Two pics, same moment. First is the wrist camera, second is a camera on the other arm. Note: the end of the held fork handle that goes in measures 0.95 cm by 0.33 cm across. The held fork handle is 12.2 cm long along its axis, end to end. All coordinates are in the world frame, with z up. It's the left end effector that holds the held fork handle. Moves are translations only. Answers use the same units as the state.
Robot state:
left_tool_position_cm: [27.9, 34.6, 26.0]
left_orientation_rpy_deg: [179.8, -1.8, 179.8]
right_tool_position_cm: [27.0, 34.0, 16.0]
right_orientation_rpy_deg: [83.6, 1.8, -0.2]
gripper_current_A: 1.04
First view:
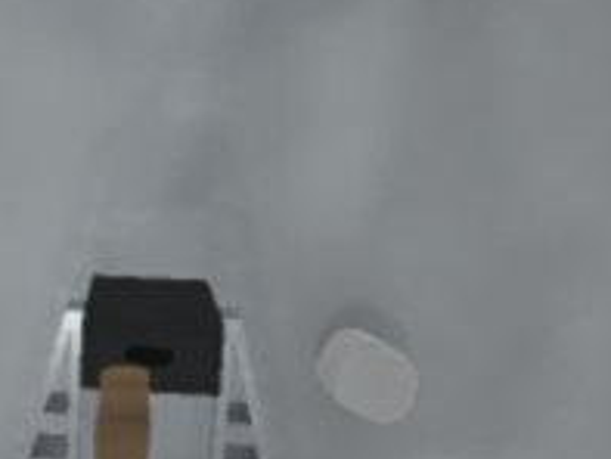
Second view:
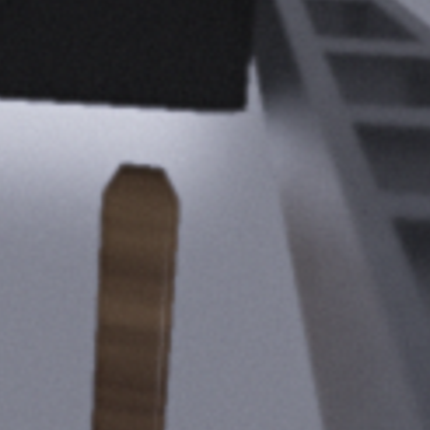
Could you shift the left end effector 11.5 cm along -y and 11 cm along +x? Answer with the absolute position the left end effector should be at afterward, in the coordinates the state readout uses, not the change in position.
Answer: [38.9, 23.1, 26.0]
